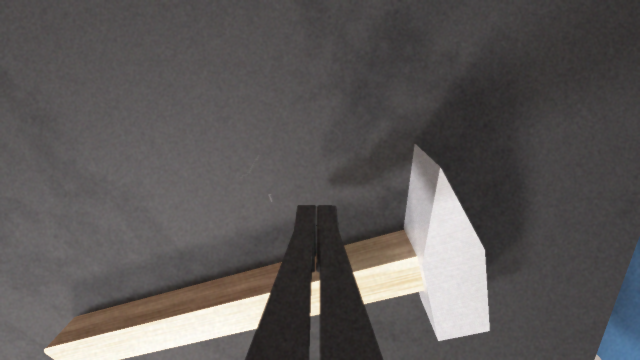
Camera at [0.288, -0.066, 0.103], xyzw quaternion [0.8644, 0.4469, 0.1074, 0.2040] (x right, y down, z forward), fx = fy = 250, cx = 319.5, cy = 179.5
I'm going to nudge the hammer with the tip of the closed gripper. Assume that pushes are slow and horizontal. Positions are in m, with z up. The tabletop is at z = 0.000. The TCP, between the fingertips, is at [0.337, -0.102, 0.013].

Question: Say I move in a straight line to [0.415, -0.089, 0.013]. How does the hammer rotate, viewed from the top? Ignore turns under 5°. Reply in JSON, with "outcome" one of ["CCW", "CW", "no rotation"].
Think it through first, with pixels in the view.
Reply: The push goes from [316, 211] to [422, 299].
In the view, it goes mostly right.
The center of mass is at [412, 268].
The push's line passes below the center of mass.
Pushing right, below the center of mass, turns it counterclockwise.
Answer: {"outcome": "CCW"}

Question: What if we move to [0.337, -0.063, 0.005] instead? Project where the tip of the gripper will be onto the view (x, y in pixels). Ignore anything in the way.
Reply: [392, 155]

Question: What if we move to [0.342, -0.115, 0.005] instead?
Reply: [301, 221]
